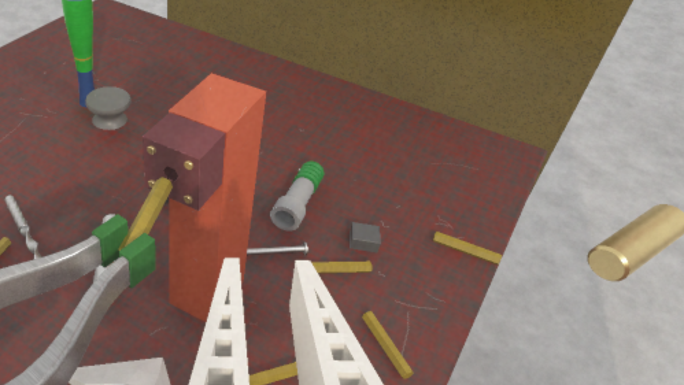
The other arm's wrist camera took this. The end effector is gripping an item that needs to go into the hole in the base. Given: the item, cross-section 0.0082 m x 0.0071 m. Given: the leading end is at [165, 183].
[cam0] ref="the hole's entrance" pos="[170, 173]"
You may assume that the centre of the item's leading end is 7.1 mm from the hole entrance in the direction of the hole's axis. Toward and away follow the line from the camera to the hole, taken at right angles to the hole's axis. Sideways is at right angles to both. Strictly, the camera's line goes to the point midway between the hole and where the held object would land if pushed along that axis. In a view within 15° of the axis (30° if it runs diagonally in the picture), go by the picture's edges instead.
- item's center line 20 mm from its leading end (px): [149, 211]
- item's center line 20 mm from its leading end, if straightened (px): [140, 207]
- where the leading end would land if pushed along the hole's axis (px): [173, 174]
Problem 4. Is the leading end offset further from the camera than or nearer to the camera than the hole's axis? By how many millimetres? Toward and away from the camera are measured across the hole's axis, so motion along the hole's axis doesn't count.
0.8 mm nearer
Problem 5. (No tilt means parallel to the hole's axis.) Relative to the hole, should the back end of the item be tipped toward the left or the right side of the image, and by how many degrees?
Toward the left side, 12 degrees
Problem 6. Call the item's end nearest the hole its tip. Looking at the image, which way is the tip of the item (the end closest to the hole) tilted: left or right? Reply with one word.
left
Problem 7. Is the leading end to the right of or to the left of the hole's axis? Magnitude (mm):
1.1 mm right
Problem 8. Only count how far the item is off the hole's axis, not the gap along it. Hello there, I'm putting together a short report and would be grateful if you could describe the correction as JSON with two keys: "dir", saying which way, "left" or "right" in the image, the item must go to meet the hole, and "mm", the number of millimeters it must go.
{"dir": "left", "mm": 1.1}
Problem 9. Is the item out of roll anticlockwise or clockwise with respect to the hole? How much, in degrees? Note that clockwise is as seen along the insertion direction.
Can't tell exactly from this view: probably between 41° clockwise and 12° clockwise. A closer look or another angle would help.
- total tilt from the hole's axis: 13°
